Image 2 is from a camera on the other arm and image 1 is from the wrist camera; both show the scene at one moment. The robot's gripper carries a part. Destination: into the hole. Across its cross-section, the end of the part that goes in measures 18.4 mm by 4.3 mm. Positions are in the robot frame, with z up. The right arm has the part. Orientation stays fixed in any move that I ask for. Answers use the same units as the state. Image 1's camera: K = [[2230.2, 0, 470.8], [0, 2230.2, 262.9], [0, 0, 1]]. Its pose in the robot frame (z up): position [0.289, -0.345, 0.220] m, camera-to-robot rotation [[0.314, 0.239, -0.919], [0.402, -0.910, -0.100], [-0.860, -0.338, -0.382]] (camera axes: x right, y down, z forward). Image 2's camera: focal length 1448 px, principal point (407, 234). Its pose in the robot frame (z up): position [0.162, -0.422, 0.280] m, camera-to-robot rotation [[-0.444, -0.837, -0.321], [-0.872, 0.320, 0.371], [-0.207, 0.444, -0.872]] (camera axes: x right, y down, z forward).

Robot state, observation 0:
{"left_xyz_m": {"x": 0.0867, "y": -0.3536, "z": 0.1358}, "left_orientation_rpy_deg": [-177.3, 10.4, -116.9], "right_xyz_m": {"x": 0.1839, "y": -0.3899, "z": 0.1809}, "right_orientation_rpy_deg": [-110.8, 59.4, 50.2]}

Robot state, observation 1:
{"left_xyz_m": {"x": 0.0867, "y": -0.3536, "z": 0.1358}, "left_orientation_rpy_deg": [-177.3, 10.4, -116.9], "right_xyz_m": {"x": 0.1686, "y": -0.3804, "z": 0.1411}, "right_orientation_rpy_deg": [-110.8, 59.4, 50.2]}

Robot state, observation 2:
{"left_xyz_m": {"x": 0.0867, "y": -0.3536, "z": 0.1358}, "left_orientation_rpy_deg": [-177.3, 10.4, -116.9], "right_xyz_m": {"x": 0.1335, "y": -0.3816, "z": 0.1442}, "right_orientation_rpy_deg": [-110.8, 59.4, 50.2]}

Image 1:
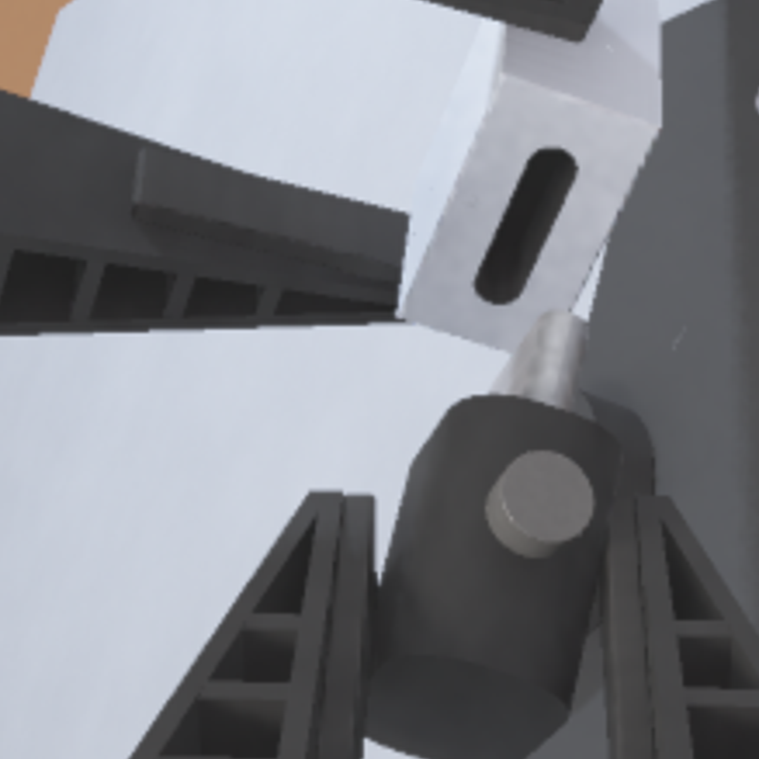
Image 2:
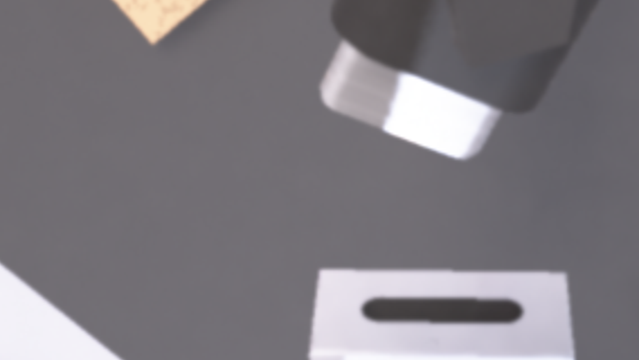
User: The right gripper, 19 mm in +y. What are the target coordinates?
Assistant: {"x": 0.1335, "y": -0.3626, "z": 0.1442}

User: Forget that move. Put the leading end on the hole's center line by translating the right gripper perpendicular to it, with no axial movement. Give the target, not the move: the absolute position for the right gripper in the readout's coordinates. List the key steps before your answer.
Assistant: Now at {"x": 0.1335, "y": -0.3816, "z": 0.1442}
Move by {"x": -0.0022, "y": -0.0043, "z": -0.0005}
x: 0.1335 - 0.0022 = 0.1313
y: -0.3816 - 0.0043 = -0.3859
z: 0.1442 - 0.0005 = 0.1437
=> {"x": 0.1313, "y": -0.3859, "z": 0.1437}

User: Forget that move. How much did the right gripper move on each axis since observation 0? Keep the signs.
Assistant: {"x": -0.0504, "y": 0.0083, "z": -0.0367}

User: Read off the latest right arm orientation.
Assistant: [-110.8, 59.4, 50.2]
